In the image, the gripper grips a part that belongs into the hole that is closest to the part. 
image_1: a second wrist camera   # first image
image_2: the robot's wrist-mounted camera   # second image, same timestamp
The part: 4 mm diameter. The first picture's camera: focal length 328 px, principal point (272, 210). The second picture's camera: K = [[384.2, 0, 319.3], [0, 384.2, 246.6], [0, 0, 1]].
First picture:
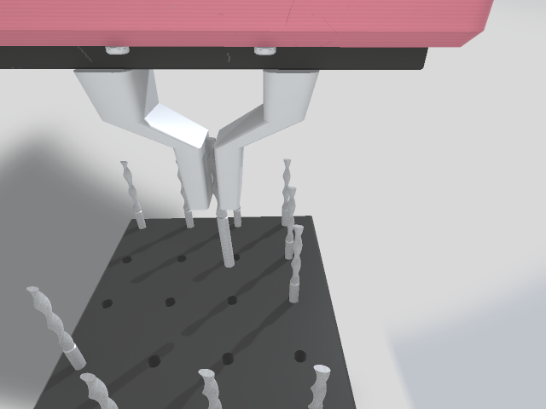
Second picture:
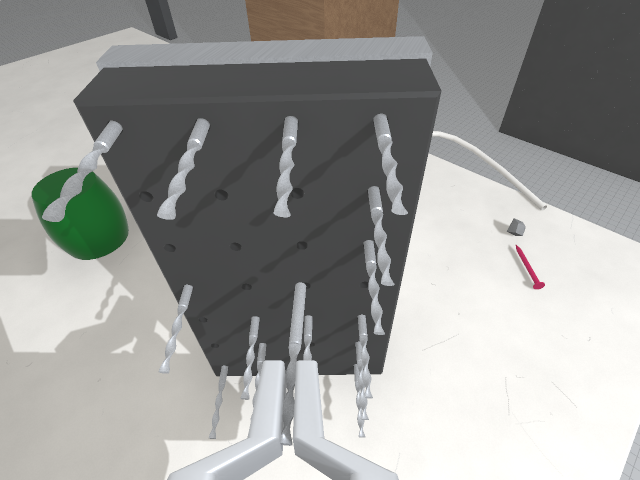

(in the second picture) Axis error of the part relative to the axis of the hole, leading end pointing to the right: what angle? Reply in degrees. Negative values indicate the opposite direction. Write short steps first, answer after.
Leading end at (300, 285)
50 mm back along its center line: (287, 426)
If it were straight, that would be at (295, 427)
The difference has a component of 7.9 px to the left
At about 3.57 px/mm, that's 7.9 / 3.57 = 2.2 mm
Its tail end leans asin(2.2 / 50) = 3° that way, so its leading end points to the right
Answer: 3

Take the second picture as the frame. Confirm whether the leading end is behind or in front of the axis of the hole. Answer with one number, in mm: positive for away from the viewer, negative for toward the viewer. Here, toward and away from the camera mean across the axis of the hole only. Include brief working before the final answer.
The second picture: leading end at (300, 285), hole at (301, 245)
The first picture: leading end at (229, 264), hole at (232, 300)
Let g be the gap along the axis, d the offset away from the second picture's camera, and s the offset to the right in the second picture
s ≈ 0.2 mm
In the second picture it looks 14.6 mm out along the axis: 0.73 g + 0.68 d = 14.6
In the first picture it looks 14.0 mm out along the axis: 0.64 g - 0.75 d - 0.18 s = 14.0
Solving: g = 20.9 mm, d = -0.9 mm
Answer: -0.9

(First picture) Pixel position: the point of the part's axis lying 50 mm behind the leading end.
(211, 152)

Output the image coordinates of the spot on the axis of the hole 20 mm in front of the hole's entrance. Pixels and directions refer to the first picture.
(228, 268)

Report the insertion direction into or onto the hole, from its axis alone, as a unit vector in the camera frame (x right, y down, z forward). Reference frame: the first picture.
[-0.01, 0.81, 0.58]

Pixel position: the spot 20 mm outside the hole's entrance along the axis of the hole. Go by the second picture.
(300, 284)

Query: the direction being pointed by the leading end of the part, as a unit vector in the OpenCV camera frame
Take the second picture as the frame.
[0.04, -0.73, 0.69]

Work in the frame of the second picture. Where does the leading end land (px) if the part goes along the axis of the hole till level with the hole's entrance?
(302, 243)

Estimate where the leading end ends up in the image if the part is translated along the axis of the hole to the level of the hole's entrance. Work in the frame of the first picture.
(233, 298)

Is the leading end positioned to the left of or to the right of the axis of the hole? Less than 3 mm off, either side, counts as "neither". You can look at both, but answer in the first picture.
neither
